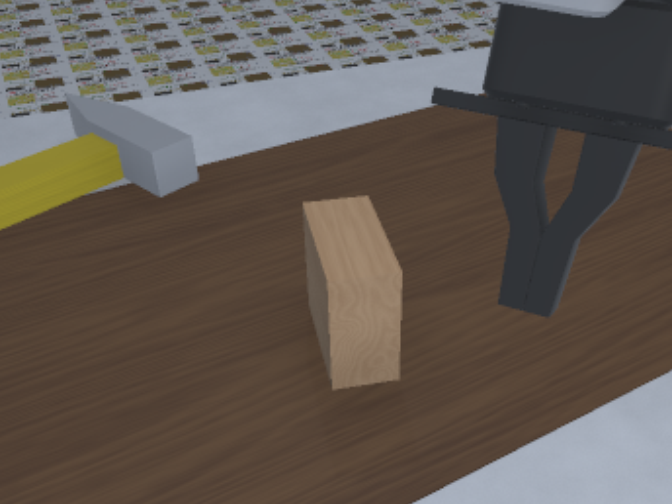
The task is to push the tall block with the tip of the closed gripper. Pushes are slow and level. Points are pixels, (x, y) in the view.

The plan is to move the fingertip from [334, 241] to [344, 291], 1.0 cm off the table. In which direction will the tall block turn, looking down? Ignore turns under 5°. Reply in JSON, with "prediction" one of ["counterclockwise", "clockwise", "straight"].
{"prediction": "straight"}
